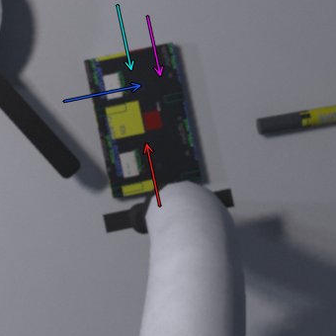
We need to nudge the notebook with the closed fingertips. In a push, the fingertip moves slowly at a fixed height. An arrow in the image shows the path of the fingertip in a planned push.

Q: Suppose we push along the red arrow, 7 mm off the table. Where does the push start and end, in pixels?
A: From (159, 205) to (146, 144)

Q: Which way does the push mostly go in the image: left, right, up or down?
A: up

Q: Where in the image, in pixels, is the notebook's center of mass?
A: (142, 120)

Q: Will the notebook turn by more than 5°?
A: No
